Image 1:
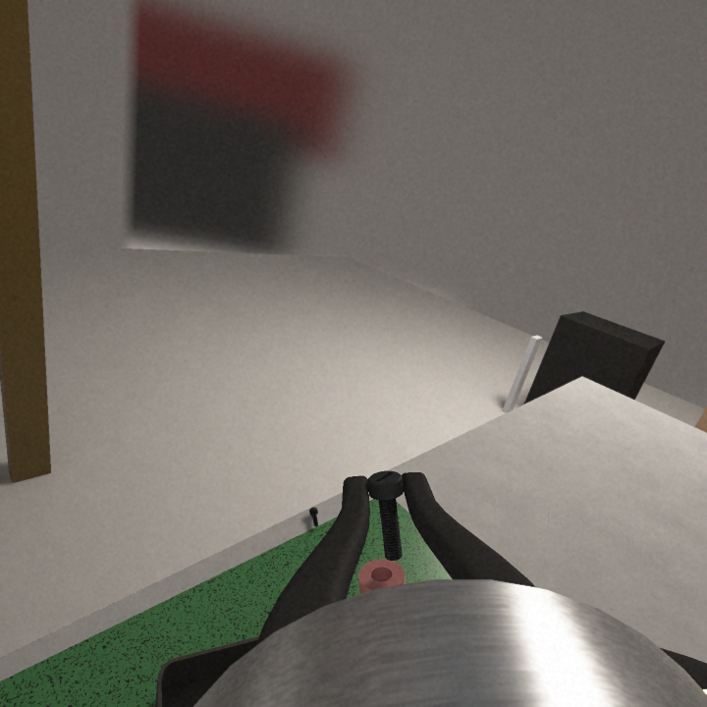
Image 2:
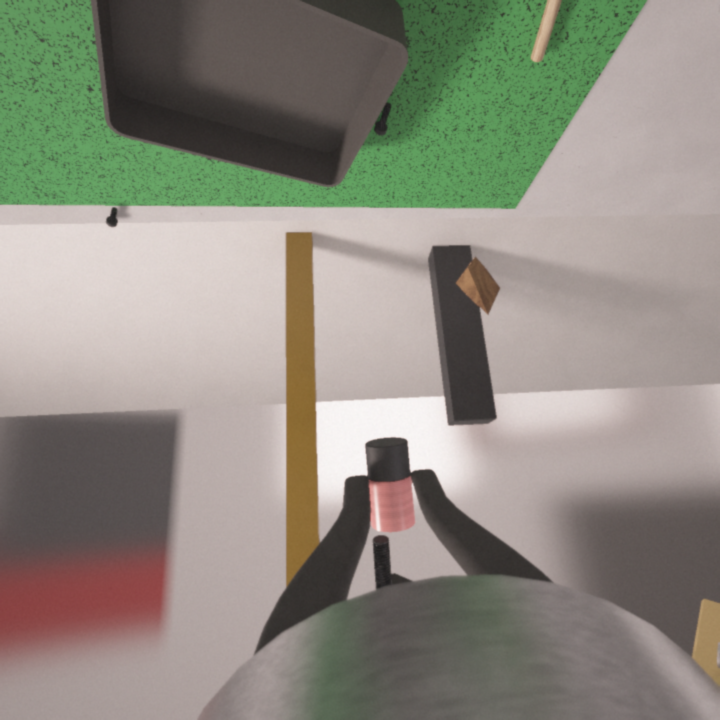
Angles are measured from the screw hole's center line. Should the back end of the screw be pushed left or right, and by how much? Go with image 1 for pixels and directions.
Right, 3°

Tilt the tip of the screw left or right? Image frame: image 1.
Left

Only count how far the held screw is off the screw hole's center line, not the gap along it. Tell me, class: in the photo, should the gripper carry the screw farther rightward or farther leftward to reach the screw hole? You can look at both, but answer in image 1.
It should carry it farther leftward.

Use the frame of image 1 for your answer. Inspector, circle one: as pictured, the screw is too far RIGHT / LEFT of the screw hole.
Right

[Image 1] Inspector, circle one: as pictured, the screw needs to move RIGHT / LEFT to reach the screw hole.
Left

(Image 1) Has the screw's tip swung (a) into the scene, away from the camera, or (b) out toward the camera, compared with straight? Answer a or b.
b

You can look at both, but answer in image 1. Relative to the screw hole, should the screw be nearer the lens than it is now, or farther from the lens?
Nearer

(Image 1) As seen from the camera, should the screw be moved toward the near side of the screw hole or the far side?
near

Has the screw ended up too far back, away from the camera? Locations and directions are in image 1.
Yes
